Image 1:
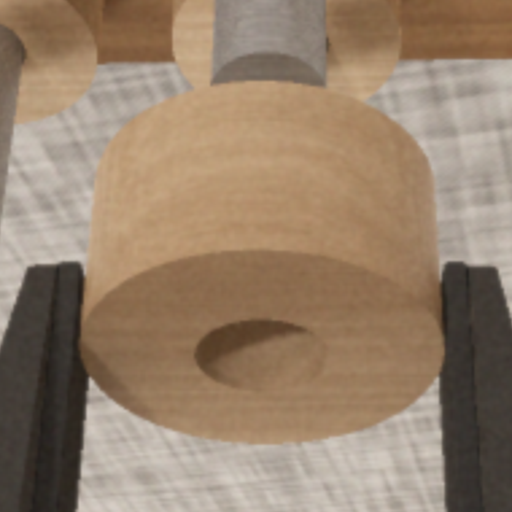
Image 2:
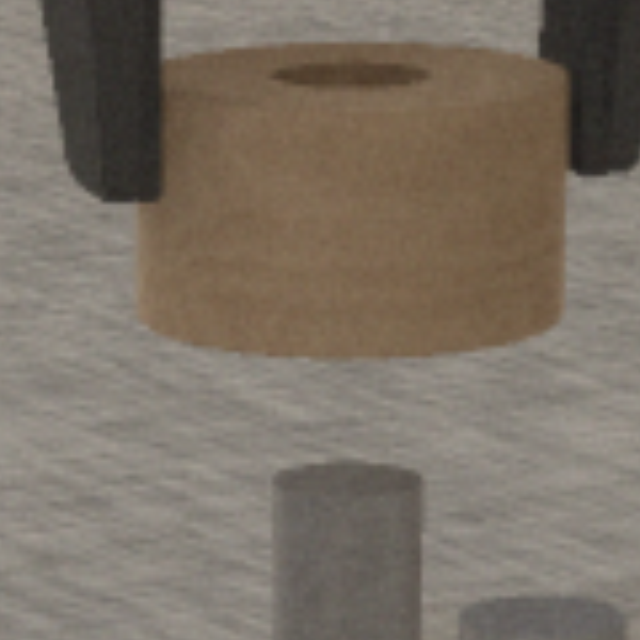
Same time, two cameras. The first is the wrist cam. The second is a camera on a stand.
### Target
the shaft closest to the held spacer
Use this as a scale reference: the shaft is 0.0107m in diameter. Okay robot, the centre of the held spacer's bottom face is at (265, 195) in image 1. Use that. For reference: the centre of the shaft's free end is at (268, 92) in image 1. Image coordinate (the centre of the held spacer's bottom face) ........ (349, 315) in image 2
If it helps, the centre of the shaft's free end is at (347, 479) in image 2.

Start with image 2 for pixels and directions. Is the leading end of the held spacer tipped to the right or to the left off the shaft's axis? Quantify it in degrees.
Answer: 0°
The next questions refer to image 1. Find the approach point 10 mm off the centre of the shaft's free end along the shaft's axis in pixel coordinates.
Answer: (266, 177)
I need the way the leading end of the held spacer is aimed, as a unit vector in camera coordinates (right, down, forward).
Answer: [0.00, -0.85, 0.53]
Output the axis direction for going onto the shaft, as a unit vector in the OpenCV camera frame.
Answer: [0.00, -0.85, 0.52]
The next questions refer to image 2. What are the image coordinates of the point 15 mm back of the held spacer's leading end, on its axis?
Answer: (351, 103)
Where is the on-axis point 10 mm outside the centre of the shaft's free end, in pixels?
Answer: (348, 340)
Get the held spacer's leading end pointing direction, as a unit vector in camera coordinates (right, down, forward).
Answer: [0.02, 0.95, 0.31]
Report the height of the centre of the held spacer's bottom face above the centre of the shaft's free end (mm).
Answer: 11.8 mm
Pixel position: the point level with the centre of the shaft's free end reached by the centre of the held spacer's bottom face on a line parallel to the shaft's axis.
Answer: (347, 479)
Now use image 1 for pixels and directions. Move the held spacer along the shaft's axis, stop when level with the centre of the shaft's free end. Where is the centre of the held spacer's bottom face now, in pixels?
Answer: (267, 94)
